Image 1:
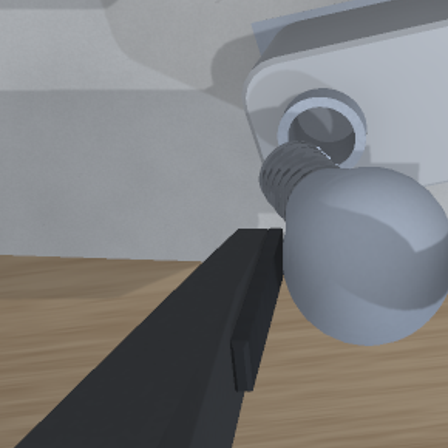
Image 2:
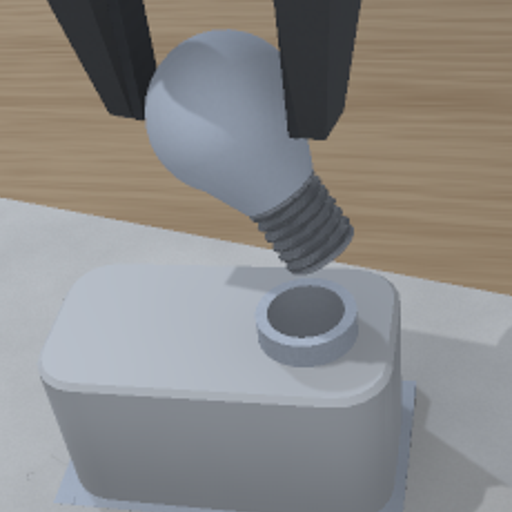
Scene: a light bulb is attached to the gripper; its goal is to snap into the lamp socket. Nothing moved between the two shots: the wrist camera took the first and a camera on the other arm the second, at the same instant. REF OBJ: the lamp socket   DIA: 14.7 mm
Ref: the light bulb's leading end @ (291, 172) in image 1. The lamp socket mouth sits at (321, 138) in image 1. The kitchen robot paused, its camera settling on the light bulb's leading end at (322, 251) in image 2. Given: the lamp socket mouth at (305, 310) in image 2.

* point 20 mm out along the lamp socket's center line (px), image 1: (310, 183)
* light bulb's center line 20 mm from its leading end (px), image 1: (339, 221)
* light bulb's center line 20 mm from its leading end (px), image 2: (258, 161)
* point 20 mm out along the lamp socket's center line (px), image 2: (296, 226)
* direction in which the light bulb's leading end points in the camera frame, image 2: [0.60, 0.71, 0.37]
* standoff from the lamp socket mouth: 14.9 mm
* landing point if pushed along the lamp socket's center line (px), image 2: (327, 313)
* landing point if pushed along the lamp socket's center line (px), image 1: (302, 139)
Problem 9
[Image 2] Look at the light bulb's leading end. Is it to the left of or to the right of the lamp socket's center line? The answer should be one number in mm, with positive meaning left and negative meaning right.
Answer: -4.0
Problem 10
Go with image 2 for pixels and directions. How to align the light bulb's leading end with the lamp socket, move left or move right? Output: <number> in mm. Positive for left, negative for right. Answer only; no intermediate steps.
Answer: 4.0
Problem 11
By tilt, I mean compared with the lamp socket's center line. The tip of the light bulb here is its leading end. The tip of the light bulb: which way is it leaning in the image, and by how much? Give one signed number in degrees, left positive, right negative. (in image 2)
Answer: -28°
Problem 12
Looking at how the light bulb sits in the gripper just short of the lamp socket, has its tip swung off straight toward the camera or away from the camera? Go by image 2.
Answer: Its tip has swung 15° toward the camera.
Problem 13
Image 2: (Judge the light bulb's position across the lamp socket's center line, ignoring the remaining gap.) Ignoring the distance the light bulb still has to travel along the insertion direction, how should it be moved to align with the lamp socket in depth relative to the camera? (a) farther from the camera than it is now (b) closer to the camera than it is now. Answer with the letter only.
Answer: a
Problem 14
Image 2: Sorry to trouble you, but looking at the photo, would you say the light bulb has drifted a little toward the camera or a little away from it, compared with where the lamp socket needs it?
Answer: toward
